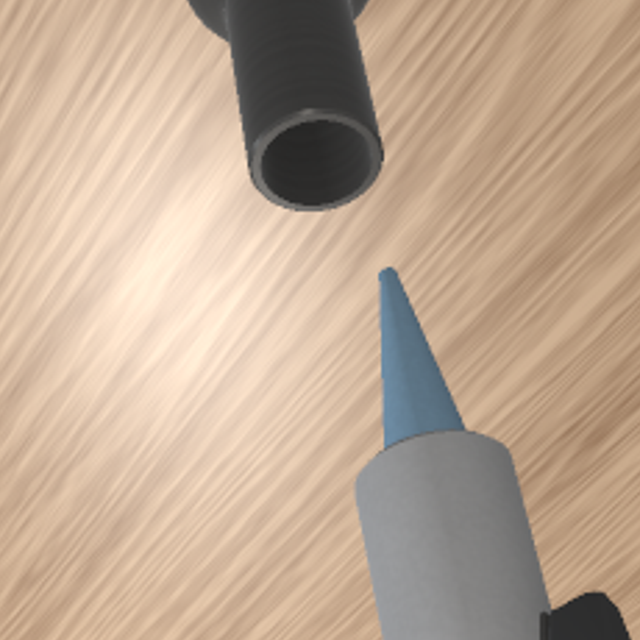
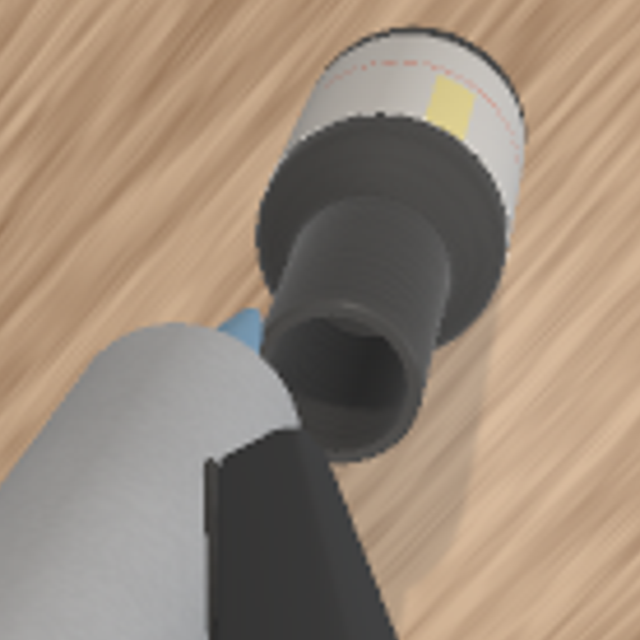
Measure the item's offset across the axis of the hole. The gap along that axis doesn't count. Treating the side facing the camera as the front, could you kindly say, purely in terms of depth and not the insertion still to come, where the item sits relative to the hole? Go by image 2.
In front of it

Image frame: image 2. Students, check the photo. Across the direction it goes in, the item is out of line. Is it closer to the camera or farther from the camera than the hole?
Closer

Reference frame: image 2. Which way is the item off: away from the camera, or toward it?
toward

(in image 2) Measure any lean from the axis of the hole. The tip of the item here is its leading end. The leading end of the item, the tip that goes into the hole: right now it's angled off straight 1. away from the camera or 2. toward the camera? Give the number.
1

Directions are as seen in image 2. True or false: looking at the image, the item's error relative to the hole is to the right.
False

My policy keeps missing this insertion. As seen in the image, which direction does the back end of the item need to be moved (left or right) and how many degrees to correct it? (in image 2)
Right, 2 degrees

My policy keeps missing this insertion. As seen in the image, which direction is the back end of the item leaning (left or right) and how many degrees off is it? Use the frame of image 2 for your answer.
Left, 2 degrees
